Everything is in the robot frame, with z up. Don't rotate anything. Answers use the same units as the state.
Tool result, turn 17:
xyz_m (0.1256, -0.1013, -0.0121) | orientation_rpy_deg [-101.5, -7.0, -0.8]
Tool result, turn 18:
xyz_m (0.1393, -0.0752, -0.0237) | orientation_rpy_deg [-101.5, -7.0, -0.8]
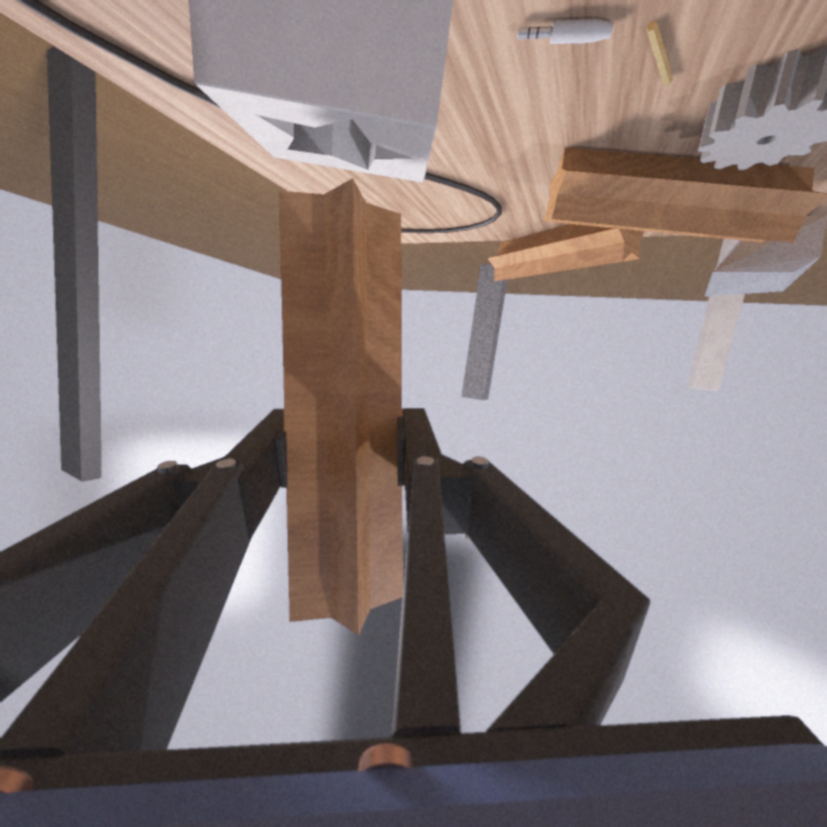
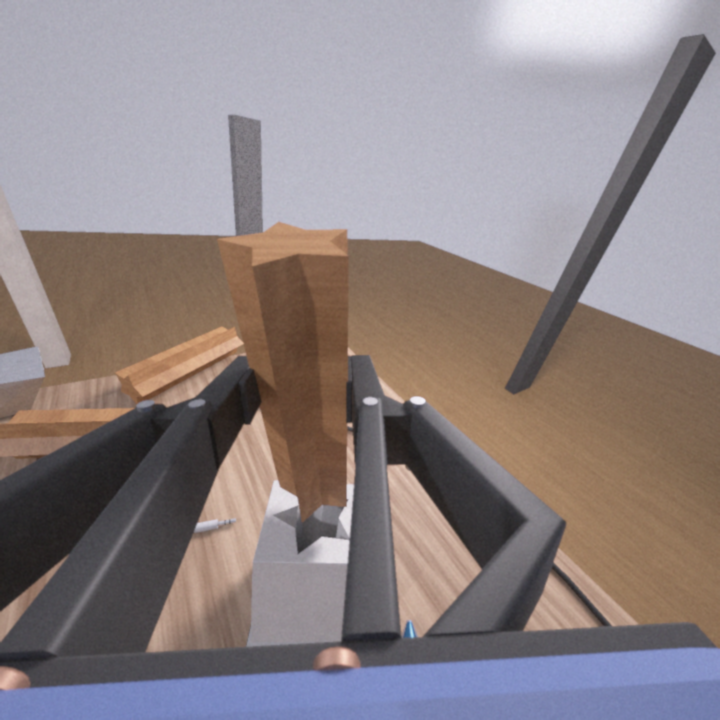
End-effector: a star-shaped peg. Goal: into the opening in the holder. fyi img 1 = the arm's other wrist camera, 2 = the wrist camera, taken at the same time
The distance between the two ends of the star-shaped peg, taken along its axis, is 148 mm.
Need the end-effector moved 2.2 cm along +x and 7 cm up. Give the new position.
(0.1613, -0.0752, 0.0463)
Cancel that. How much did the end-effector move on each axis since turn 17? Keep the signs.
(0.0137, 0.0261, -0.0116)
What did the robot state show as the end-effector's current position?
(0.1393, -0.0752, -0.0237)
